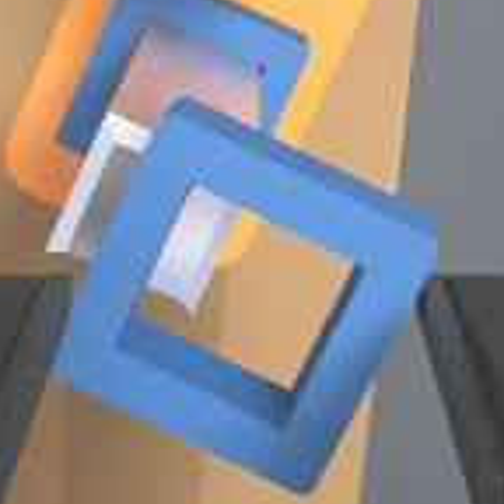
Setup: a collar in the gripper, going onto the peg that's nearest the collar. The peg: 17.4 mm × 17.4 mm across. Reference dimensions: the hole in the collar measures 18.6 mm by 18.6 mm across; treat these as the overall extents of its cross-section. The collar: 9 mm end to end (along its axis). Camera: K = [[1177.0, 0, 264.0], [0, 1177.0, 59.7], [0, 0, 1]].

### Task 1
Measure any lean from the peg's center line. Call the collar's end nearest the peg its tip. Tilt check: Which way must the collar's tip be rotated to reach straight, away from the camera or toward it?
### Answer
The tip must be rotated 4° toward the camera.

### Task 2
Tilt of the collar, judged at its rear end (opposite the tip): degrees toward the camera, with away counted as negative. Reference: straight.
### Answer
4°

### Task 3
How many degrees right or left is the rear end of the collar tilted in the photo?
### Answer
6° left.

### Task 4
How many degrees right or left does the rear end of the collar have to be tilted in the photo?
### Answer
6° right.

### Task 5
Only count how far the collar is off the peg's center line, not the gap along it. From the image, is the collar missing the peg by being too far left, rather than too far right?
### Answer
No

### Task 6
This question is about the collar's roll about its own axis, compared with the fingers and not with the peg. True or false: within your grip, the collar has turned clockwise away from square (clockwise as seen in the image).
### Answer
True

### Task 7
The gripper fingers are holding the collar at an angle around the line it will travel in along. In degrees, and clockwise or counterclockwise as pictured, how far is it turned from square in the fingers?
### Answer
25 degrees, clockwise

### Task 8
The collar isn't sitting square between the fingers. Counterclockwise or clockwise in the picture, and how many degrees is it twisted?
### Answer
Clockwise, 25°

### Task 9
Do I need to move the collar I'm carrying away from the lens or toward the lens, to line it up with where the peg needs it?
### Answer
I need to move it toward the lens.

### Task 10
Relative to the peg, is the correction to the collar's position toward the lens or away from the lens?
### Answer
Toward the lens

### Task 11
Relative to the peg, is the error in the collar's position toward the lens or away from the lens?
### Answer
Away from the lens
